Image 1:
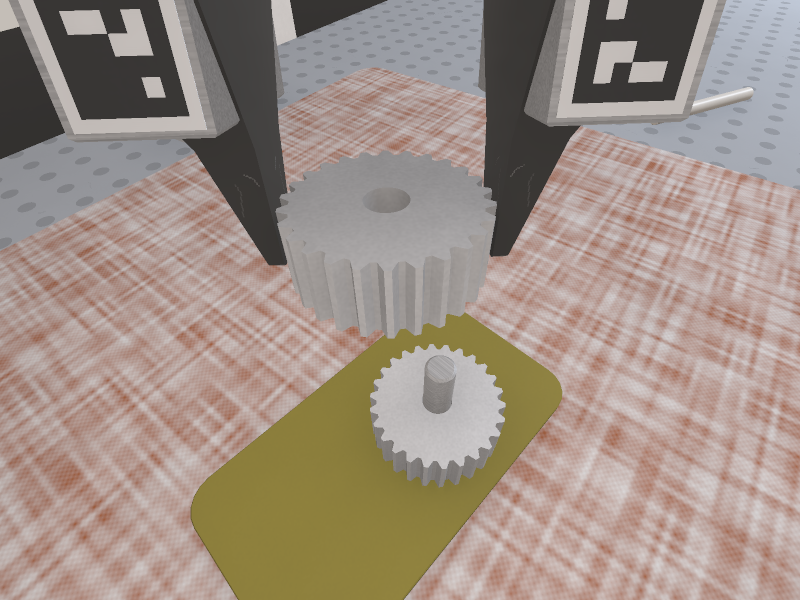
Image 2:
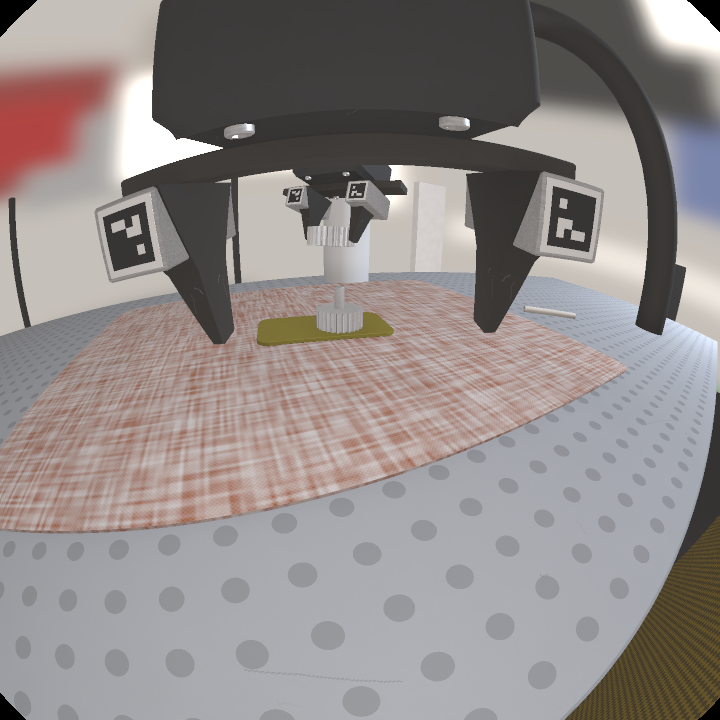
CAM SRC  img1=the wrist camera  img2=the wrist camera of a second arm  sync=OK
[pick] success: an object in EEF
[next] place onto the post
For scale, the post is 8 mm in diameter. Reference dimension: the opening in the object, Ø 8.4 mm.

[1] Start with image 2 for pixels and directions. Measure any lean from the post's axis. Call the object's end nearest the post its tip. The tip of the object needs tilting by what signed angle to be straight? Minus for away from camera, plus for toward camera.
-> -4°

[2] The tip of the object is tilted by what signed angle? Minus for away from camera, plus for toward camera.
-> +4°

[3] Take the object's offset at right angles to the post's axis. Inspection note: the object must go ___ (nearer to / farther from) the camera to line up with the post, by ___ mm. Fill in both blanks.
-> Nearer to, 10.4 mm

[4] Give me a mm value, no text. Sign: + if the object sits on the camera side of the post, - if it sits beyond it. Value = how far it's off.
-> -10.4

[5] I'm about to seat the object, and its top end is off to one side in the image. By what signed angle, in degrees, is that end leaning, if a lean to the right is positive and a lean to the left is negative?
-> 3°

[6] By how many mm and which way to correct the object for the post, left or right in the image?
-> 7.3 mm right
